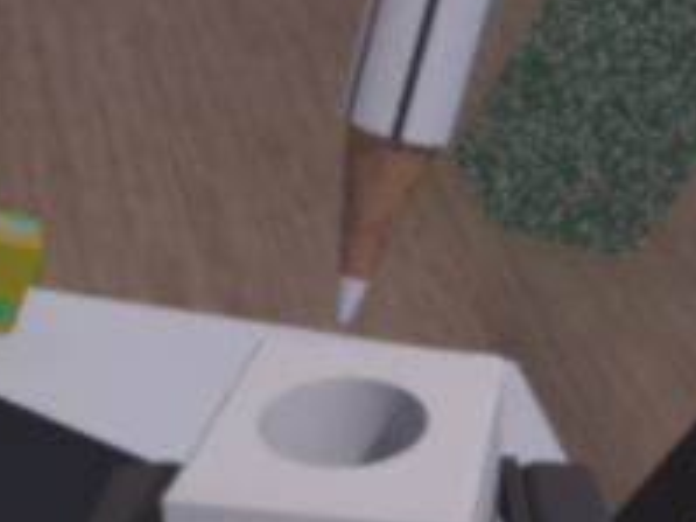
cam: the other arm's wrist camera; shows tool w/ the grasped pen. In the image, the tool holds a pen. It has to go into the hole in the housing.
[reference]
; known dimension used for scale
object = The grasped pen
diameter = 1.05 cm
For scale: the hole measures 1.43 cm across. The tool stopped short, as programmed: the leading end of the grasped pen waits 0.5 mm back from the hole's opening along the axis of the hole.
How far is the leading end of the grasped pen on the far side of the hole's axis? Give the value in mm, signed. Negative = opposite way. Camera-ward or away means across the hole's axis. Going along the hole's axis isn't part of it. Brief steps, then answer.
Leading end at [342, 320], hole at [343, 419]
Gap along the axis ≈ 0.5 mm
Pushed straight in, it lands at [342, 325]
Its miss has a component of 93.8 px away from the camera
Scale that way ≈ 5.43 px/mm
Offset = 93.8 / 5.43 = 17.3 mm
=> 17.3
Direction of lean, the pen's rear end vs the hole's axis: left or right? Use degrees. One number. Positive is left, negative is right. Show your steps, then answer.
Leading end at [342, 320]
20 mm back along its center line: [396, 121]
If it were straight, that would be at [334, 117]
The difference has a component of 62.6 px right
At about 11.25 px/mm, that's 62.6 / 11.25 = 5.6 mm
Its rear end leans asin(5.6 / 20) = 16° that way, so its leading end points left
=> -16
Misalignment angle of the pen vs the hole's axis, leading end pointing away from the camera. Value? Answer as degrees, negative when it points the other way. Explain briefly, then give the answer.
If it were straight, the pen would be seen about 63° from end-on
It's seen about 67° from end-on
Its rear end leans 67 - 63 = 4° away from the camera, so its leading end points towards the camera
=> -4
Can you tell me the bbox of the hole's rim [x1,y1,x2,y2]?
[257, 377, 429, 468]
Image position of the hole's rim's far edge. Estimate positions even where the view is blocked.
[341, 377]
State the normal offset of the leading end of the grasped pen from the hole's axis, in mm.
17.3 mm
